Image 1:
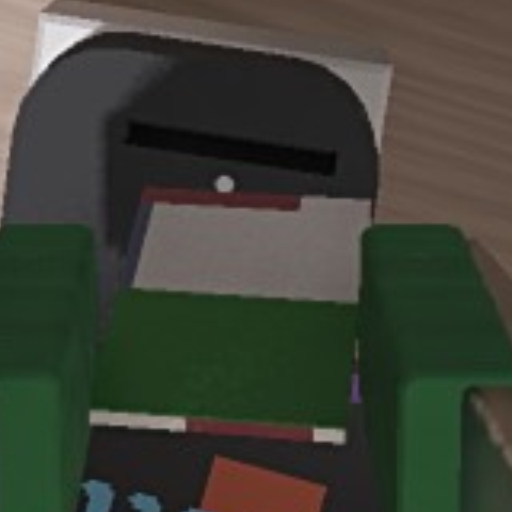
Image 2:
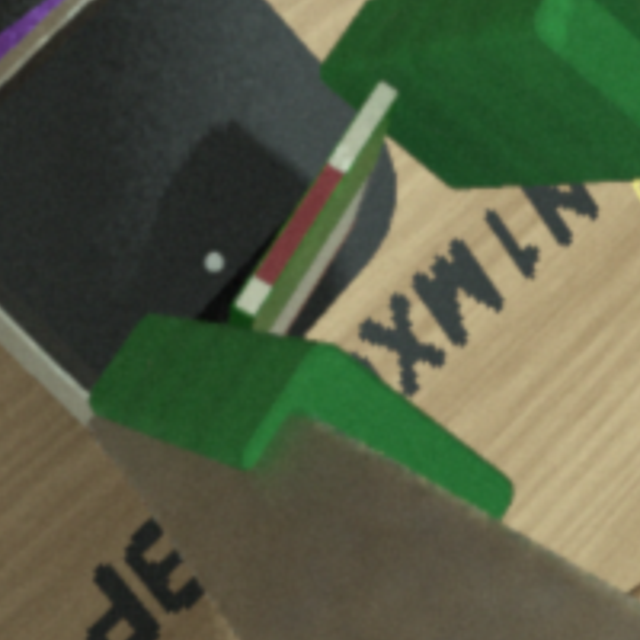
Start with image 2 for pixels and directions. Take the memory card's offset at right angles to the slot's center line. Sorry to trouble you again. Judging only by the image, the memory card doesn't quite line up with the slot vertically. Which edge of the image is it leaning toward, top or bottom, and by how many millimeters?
Bottom, 2.3 mm
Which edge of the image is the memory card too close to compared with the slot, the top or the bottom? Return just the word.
bottom
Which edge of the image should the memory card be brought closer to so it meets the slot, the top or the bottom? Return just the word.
top
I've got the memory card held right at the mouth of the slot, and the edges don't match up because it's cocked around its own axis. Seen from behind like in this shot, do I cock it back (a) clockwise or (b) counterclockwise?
a
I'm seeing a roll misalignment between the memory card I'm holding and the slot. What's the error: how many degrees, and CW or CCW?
8° CCW
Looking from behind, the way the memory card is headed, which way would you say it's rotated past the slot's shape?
Counterclockwise.
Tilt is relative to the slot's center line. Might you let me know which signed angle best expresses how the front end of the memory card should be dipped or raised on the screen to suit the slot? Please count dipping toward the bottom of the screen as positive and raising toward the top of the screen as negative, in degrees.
-19°
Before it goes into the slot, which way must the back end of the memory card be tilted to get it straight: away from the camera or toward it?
The back end must be tilted 20° away from the camera.
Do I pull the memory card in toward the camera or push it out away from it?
Push it out away from the camera, 3.1 mm.
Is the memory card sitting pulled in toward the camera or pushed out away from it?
Pulled in toward the camera, 3.1 mm.
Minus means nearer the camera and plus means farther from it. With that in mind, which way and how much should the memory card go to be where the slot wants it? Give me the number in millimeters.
+3.1 mm
